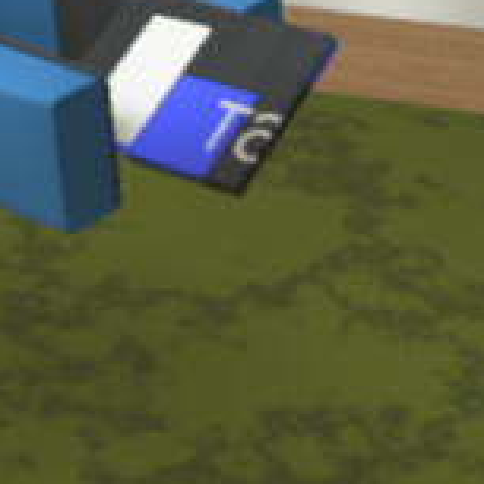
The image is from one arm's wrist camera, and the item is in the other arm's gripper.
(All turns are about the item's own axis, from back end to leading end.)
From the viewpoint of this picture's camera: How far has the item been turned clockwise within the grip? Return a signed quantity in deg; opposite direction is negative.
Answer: -27

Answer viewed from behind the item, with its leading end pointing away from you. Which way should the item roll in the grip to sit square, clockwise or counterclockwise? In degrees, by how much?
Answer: Counterclockwise, 27°

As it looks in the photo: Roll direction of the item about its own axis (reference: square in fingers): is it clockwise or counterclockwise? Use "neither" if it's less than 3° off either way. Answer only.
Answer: Counterclockwise
